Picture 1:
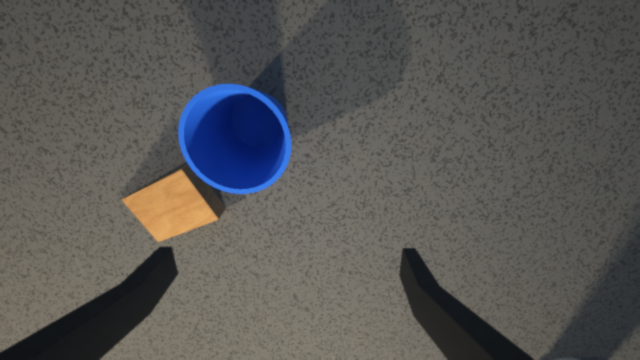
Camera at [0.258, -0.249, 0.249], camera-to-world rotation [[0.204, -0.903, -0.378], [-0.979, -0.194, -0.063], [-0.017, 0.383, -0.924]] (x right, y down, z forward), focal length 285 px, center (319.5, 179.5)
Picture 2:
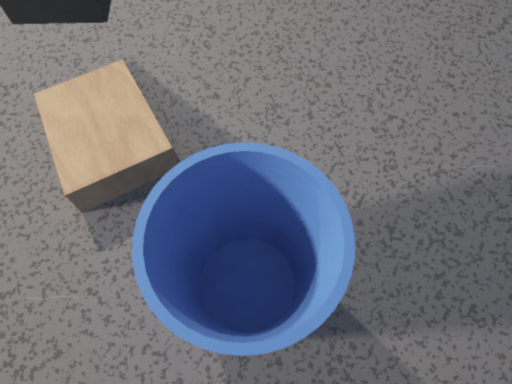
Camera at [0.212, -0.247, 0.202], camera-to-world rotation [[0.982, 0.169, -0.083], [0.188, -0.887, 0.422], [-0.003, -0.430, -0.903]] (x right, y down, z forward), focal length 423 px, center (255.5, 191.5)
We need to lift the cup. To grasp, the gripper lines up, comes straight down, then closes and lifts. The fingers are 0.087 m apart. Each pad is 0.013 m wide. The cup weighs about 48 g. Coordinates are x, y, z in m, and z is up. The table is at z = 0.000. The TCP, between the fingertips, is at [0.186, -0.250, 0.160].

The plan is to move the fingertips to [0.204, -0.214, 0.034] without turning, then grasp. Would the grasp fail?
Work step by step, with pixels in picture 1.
Open fingertips: [208, 126] and [322, 126]
Their height above the table: 0.034 m
Way in: a finger hits the cup at [179, 132].
Answer: Yes.

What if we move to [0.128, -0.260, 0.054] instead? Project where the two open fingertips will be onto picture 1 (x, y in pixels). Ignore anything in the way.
[251, 235] and [358, 235]

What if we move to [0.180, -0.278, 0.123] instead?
[264, 233] and [432, 234]
